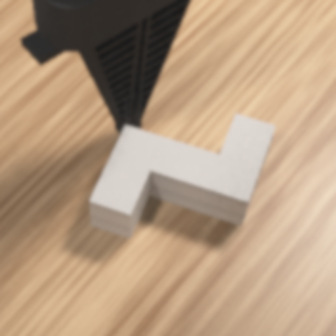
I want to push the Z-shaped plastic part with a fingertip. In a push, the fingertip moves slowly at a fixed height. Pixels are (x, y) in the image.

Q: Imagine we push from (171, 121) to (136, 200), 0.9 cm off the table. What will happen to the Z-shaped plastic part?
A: It slides, and turns counterclockwise by about 45° (seen from above).
